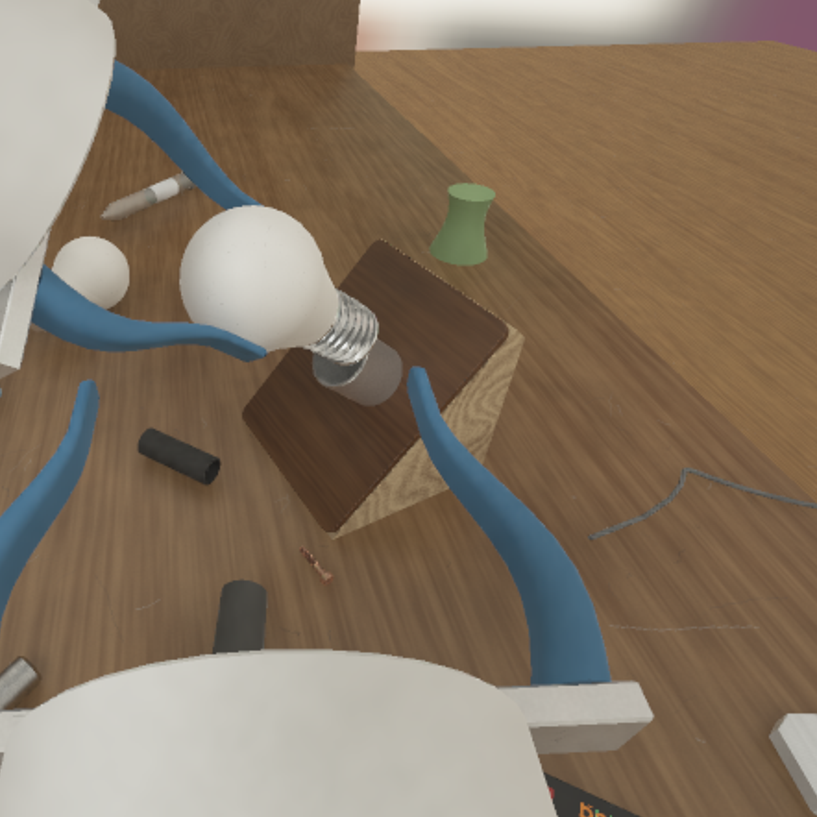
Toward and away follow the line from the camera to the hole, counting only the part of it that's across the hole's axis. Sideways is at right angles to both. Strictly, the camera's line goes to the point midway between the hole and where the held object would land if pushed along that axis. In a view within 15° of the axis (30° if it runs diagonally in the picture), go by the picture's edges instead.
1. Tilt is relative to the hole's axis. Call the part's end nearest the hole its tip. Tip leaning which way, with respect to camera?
Toward the camera.
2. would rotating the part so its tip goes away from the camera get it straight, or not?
yes
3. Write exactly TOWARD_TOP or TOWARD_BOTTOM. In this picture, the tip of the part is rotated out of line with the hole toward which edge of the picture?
TOWARD_TOP
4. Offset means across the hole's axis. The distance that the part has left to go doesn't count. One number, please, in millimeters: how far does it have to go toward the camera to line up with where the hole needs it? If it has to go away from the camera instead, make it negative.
-12.0 mm
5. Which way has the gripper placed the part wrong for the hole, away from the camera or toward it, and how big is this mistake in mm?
Toward the camera, 12.0 mm.
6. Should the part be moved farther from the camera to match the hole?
Yes
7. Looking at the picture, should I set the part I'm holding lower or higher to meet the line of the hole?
lower
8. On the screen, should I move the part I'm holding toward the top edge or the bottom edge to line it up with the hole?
bottom
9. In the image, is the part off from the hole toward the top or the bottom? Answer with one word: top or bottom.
top
